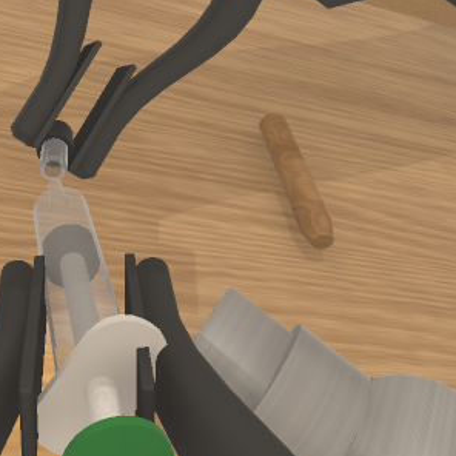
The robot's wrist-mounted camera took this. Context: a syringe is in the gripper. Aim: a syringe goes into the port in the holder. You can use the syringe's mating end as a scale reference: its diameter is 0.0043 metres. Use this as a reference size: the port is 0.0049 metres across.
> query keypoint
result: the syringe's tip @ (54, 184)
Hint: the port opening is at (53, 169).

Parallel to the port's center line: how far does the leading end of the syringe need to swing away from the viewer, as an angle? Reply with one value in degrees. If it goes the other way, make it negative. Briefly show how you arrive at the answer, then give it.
If it were straight, the syringe would be seen about 26° from end-on
It's seen about 26° from end-on
Its rear end leans 26 - 26 = 0°
Answer: 0
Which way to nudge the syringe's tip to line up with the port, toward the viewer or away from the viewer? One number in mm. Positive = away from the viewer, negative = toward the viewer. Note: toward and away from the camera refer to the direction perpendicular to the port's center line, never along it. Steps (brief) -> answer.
Leading end at (54, 184), port at (53, 169)
Gap along the axis ≈ 6.4 mm
Pushed straight in, it lands at (55, 173)
Its miss has a component of 4.3 px away from the viewer
Scale that way ≈ 3.38 px/mm
Offset = 4.3 / 3.38 = 1.3 mm
Answer: -1.3
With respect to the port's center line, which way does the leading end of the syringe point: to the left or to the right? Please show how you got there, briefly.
Leading end at (54, 184)
50 mm back along its center line: (80, 299)
If it were straight, that would be at (45, 302)
The difference has a component of 34.4 px to the right
At about 5.25 px/mm, that's 34.4 / 5.25 = 6.6 mm
Its rear end leans asin(6.6 / 50) = 8° that way, so its leading end points to the left
Answer: Left
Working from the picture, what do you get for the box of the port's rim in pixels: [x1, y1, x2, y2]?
[44, 160, 62, 177]
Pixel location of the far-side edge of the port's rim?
(52, 177)
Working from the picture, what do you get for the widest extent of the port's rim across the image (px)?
18
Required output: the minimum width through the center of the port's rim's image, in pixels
16
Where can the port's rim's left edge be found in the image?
(44, 168)
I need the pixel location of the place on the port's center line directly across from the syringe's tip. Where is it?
(52, 179)
